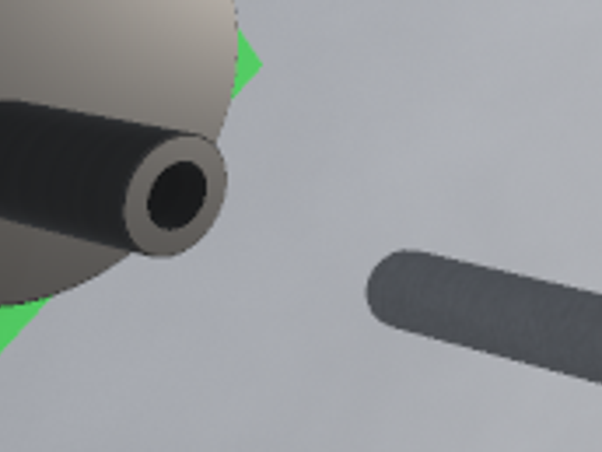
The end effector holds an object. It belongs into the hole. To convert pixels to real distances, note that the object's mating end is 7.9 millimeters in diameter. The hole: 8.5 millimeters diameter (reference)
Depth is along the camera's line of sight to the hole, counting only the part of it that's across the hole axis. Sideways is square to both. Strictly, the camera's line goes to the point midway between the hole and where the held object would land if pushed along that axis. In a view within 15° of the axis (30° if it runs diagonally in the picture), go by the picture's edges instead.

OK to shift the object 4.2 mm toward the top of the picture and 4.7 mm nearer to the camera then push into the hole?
Not yet. That move goes the wrong way. Move the object 4.2 mm toward the top of the picture and 4.7 mm further from the camera. Then slide it straight in.
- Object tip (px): (377, 281)
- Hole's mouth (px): (177, 195)
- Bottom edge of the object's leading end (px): (371, 299)
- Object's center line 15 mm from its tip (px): (491, 310)
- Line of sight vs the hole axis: 41 degrees
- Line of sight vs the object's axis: 51 degrees
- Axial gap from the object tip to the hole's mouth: 38.5 mm
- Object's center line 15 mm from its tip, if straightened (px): (489, 308)
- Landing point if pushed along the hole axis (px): (134, 222)
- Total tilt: 1 degree
